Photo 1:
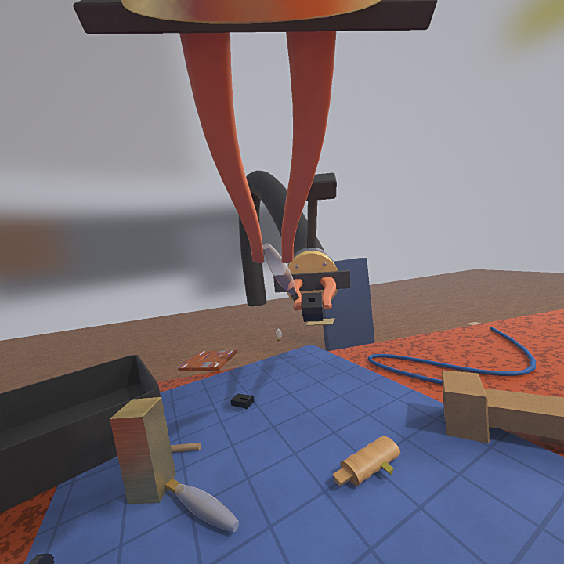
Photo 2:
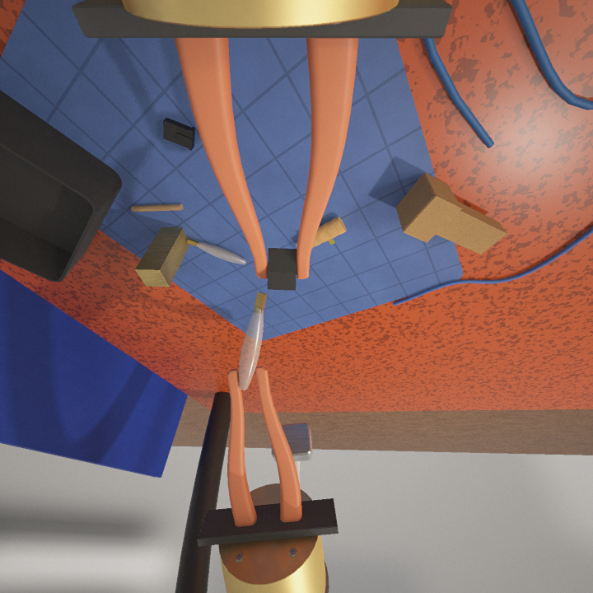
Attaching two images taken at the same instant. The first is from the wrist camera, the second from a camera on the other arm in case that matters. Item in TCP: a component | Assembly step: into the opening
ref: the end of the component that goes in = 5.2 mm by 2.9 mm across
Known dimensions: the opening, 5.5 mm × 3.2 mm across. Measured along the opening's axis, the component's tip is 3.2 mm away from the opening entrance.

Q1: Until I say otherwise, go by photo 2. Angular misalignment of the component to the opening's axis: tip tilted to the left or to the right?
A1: Right
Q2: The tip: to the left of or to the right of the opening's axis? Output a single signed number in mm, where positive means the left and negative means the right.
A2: 12
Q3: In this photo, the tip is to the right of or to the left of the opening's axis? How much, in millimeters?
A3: Left, 12 mm
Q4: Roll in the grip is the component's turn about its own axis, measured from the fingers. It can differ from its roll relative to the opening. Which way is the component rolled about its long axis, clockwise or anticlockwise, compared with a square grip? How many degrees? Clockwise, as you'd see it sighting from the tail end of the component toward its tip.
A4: Can't tell exactly from this view: somewhere between 1° clockwise and 40° anticlockwise. I'd look again from closer, or from another side.
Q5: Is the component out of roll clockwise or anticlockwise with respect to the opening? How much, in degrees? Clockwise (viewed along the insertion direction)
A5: Can't tell exactly from this view: probably between 6° clockwise and 36° anticlockwise. I'd look again from closer, or from another side.
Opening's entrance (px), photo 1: (311, 299)
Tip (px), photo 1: (296, 298)
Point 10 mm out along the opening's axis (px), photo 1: (310, 293)
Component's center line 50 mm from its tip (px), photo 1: (273, 259)
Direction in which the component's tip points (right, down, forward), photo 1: [0.34, 0.56, 0.76]
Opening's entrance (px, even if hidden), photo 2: (281, 288)
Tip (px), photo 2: (262, 293)
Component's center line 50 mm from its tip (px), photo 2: (246, 369)
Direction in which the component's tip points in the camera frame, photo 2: [0.21, -0.97, -0.13]
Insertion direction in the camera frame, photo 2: [0.04, -0.99, -0.14]
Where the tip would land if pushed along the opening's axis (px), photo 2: (262, 288)
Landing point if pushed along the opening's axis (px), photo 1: (296, 300)
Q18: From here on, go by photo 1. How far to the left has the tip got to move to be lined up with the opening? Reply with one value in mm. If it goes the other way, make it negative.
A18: -12
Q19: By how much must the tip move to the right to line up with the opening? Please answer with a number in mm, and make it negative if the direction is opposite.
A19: 12
